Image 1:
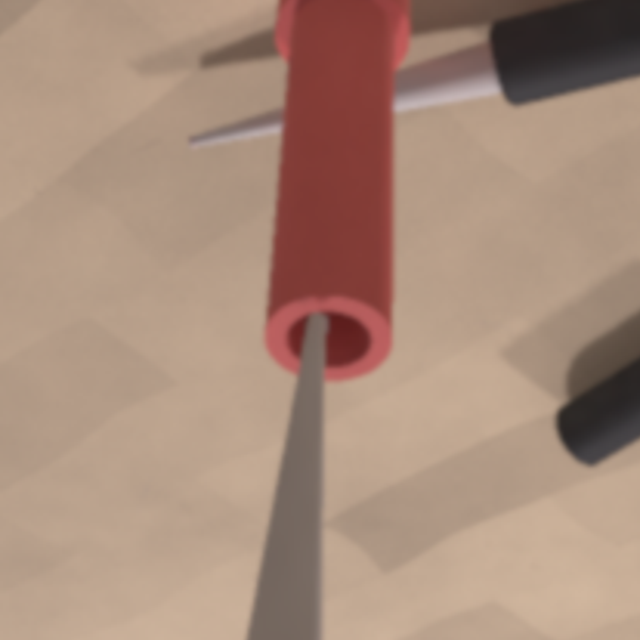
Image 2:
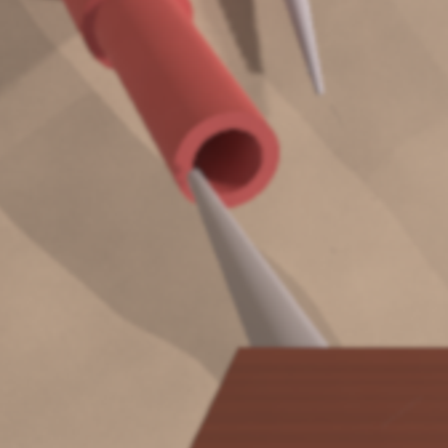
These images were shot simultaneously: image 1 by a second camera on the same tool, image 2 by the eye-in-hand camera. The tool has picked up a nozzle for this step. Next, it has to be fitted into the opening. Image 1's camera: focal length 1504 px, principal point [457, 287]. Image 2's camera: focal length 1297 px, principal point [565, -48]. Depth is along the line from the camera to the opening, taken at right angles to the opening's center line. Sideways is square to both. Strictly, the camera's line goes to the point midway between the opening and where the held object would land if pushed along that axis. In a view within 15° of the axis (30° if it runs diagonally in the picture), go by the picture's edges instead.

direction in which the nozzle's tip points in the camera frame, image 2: [-0.49, -0.32, 0.81]
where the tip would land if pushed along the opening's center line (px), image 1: [317, 310]
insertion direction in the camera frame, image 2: [-0.49, -0.29, 0.83]
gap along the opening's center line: 1.1 mm
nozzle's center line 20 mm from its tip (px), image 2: [237, 256]
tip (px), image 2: [192, 175]
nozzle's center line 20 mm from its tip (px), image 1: [301, 474]
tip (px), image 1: [317, 318]
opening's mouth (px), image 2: [228, 161]
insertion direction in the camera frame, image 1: [-0.02, -0.72, 0.69]
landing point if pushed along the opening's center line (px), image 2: [190, 172]
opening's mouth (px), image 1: [328, 340]
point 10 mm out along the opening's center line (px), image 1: [325, 413]

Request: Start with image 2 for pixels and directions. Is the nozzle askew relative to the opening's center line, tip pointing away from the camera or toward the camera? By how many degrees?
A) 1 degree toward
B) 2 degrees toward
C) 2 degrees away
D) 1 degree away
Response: B

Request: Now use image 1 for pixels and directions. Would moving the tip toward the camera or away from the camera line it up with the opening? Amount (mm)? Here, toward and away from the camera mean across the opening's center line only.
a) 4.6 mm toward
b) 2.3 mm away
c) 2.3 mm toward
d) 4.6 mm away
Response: d
